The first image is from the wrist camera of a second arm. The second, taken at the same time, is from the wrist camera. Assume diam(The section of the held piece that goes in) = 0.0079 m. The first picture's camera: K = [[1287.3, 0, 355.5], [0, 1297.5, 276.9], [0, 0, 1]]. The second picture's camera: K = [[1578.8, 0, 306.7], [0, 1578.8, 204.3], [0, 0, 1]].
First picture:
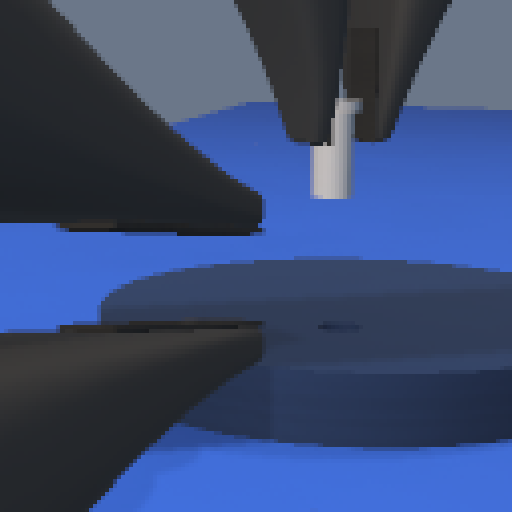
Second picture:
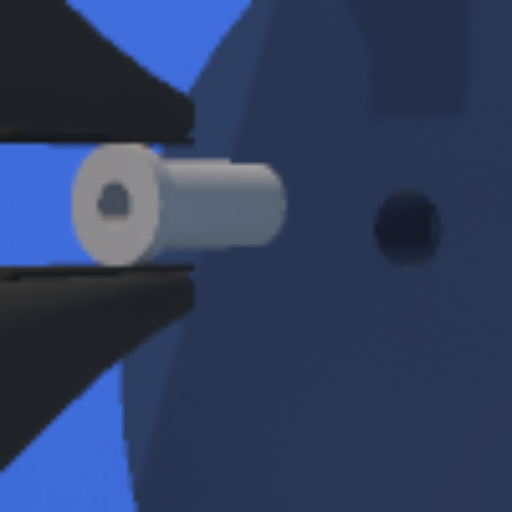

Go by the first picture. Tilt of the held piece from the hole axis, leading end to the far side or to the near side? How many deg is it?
0 deg
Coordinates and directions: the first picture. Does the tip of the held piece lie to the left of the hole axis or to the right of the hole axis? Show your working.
Leading end at (332, 196), hole at (340, 327)
Gap along the axis ≈ 26.6 mm
Pushed straight in, it lands at (328, 328)
Its miss has a component of 11.1 px left
Scale that way ≈ 4.96 px/mm
Offset = 11.1 / 4.96 = 2.2 mm
So: Left
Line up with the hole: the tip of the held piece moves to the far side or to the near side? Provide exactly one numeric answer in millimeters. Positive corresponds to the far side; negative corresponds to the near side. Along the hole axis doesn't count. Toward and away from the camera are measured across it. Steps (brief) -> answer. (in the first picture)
The first picture: leading end at (332, 196), hole at (340, 327)
The second picture: leading end at (253, 204), hole at (407, 230)
Let g be the gap along the axis, d the offset away from the first picture's camera, and s the offset to the right in the first picture
s ≈ -2.2 mm
In the first picture it looks 25.5 mm out along the axis: 0.97 g + 0.23 d = 25.5
In the second picture it looks 14.5 mm out along the axis: 0.56 g - 0.62 d + 0.55 s = 14.5
Solving: g = 26.6 mm, d = -1.3 mm
So: 1.3
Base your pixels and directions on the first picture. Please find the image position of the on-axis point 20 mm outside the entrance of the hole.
(342, 228)
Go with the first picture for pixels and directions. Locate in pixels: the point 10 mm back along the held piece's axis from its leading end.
(333, 145)
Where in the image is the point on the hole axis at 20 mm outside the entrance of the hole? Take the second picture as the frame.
(293, 232)
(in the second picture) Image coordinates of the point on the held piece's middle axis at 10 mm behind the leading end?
(182, 204)
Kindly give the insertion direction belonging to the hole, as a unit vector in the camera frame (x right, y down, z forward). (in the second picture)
[0.61, 0.00, 0.79]
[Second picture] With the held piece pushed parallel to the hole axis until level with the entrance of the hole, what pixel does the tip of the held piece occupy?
(409, 204)
